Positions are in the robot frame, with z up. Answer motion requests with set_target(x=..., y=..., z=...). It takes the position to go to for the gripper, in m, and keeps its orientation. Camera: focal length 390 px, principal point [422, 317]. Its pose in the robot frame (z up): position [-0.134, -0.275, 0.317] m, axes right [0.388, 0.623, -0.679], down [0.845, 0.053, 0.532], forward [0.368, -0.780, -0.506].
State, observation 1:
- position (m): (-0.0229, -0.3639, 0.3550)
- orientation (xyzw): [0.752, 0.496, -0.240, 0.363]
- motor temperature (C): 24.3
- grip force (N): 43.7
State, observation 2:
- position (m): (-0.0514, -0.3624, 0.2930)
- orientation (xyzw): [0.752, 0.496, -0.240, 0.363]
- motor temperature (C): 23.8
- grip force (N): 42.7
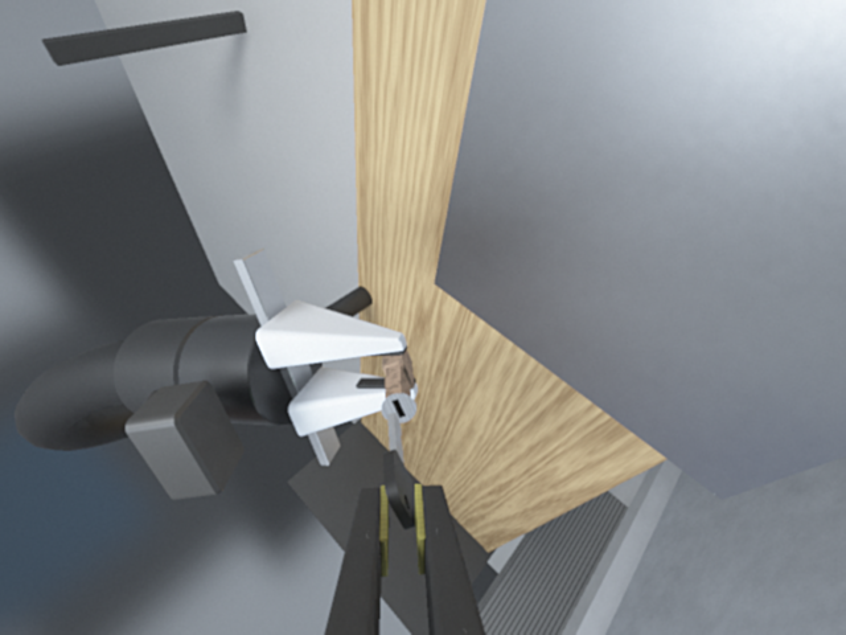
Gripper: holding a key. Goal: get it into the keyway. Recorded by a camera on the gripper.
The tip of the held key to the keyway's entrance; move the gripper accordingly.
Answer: set_target(x=-0.0454, y=-0.3735, z=0.2852)
